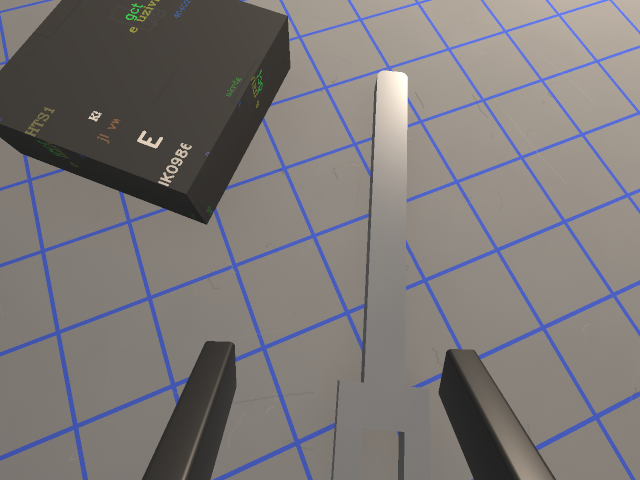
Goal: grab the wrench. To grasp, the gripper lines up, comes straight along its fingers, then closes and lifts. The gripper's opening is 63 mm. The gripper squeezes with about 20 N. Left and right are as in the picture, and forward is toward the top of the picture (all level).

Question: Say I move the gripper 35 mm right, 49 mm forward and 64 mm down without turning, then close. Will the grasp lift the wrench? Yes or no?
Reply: No
